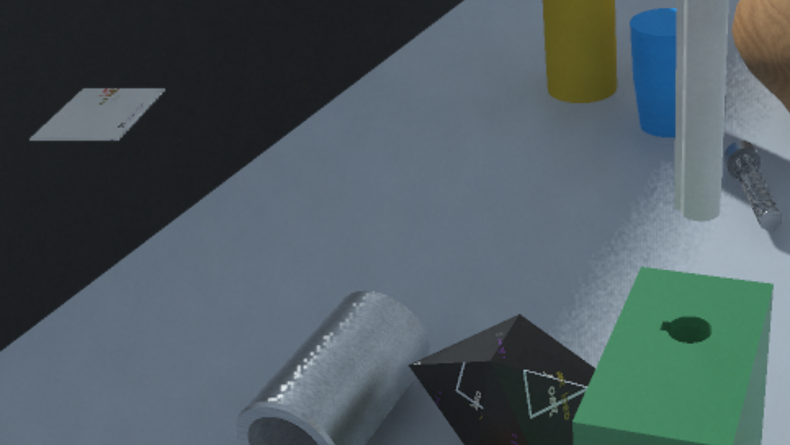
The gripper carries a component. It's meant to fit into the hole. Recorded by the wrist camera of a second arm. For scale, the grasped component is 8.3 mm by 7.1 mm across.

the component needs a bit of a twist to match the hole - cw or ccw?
ccw
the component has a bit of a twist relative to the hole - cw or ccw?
cw
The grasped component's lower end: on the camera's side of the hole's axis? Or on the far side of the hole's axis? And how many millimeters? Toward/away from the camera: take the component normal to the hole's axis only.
14.2 mm to the far side
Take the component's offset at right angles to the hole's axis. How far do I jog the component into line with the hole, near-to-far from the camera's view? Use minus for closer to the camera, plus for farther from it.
-14.2 mm
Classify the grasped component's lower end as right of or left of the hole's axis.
Right
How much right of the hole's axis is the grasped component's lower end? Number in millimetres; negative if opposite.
1.4
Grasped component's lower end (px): (700, 211)
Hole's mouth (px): (689, 329)
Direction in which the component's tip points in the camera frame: [0.02, 0.83, 0.56]
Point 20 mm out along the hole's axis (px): (691, 234)
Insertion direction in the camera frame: [0.02, 0.83, 0.56]
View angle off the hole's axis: 53°
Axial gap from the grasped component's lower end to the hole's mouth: 16.2 mm
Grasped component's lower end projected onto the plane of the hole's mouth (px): (698, 284)
